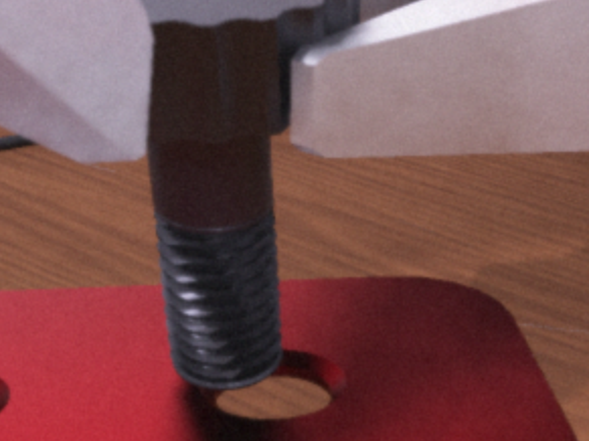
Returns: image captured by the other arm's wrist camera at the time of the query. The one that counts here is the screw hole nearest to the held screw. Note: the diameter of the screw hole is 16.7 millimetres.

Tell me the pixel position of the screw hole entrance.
(273, 382)

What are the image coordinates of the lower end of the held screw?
(227, 359)

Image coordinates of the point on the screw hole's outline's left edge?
(213, 384)

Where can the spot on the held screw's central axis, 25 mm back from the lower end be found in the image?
(214, 209)

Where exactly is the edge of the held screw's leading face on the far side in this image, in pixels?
(226, 330)

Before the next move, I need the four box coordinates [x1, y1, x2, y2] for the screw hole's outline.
[214, 355, 331, 411]

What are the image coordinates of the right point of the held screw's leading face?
(278, 356)

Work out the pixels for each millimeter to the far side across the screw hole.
3.4

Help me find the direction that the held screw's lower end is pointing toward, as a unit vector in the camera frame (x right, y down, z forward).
[-0.08, 0.78, 0.62]

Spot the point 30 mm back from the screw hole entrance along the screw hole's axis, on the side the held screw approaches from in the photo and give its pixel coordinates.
(266, 184)

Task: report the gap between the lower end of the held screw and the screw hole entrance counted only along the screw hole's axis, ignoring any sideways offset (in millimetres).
2.2 mm

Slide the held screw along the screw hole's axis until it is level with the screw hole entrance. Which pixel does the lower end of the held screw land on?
(228, 373)

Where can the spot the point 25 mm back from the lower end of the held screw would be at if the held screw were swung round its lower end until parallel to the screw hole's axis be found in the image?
(218, 195)

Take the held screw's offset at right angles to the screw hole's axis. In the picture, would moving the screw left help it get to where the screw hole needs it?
No

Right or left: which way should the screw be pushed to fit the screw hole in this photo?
It should be pushed to the right.

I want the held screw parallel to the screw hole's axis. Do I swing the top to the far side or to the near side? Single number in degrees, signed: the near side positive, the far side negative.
-9

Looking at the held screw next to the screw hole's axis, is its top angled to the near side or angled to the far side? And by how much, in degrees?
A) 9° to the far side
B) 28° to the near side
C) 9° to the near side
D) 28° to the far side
C

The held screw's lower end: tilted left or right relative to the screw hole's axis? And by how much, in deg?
Right, 1°

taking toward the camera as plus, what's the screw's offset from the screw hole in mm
-3.2 mm

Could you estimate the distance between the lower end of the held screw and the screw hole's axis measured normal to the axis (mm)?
7.1 mm

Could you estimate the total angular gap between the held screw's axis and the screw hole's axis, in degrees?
9°
